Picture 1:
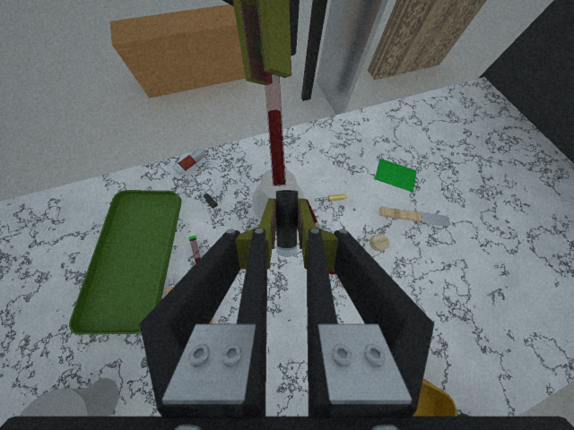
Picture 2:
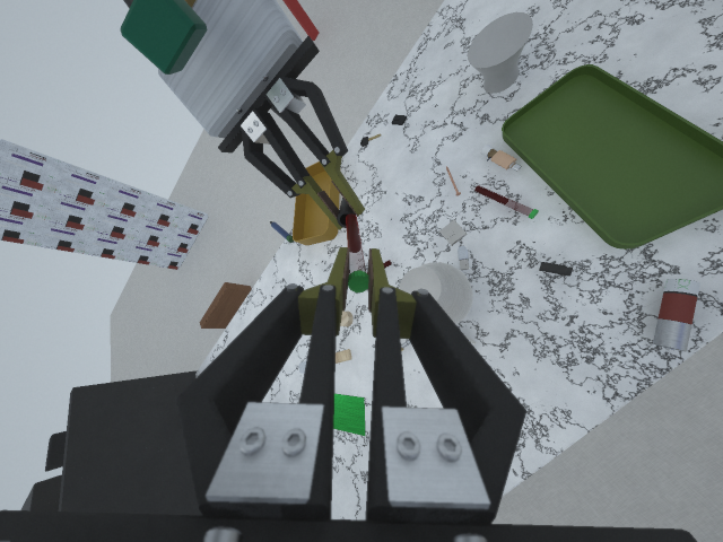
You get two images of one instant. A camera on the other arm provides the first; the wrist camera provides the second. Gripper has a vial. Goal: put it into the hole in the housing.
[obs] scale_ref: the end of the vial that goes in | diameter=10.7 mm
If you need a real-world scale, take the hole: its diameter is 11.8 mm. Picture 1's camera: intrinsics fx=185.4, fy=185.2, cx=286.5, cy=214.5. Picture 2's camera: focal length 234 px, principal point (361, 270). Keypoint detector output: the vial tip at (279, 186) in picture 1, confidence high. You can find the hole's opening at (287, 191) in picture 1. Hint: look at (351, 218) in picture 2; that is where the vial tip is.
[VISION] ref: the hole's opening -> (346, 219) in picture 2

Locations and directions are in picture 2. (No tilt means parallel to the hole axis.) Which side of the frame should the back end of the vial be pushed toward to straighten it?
Left
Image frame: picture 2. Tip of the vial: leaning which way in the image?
Left
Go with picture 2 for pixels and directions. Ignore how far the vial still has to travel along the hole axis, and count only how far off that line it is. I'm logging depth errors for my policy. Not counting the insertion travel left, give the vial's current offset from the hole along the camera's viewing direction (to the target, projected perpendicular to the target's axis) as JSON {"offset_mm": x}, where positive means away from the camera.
{"offset_mm": -3.5}
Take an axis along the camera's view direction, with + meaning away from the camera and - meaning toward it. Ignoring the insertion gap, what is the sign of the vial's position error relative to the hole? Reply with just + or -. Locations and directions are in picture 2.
-
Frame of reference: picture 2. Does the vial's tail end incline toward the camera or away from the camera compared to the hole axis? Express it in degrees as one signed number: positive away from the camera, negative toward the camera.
0
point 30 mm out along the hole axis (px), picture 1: (287, 149)
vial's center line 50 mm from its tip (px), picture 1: (274, 115)
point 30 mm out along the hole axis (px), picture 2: (343, 234)
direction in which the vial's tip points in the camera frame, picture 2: [-0.08, -0.59, 0.80]
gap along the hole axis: 3.8 mm
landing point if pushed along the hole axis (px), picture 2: (351, 217)
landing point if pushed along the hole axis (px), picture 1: (279, 191)
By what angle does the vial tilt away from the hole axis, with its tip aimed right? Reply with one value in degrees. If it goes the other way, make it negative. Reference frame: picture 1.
4
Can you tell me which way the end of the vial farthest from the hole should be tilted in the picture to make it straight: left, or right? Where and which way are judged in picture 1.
Right
